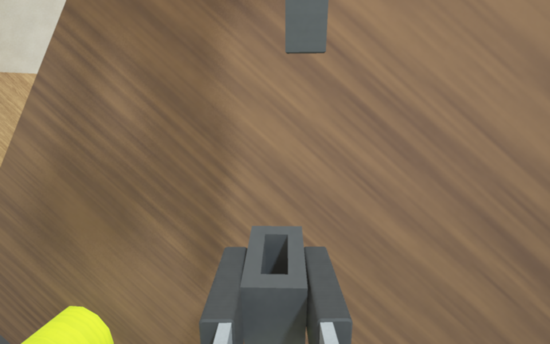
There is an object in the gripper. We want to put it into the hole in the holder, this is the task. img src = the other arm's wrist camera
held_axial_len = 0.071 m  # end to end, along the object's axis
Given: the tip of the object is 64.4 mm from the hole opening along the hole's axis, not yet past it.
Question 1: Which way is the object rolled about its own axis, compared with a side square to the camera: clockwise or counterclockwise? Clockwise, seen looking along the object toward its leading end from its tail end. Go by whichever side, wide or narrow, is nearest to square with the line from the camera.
clockwise
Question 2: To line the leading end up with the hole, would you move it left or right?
left
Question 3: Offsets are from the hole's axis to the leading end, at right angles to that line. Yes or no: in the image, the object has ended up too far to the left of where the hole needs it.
No
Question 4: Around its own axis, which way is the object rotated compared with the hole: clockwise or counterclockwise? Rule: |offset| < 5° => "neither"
clockwise
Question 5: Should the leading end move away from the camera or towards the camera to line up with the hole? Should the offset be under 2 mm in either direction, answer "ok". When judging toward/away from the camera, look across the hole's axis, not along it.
away
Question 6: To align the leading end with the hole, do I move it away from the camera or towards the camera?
away
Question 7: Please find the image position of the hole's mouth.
(275, 252)
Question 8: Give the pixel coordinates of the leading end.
(308, 53)
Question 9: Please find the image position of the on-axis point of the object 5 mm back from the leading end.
(308, 27)
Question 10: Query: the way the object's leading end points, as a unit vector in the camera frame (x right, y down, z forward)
[0.01, 0.92, 0.38]
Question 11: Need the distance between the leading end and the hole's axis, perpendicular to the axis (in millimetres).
15.5 mm
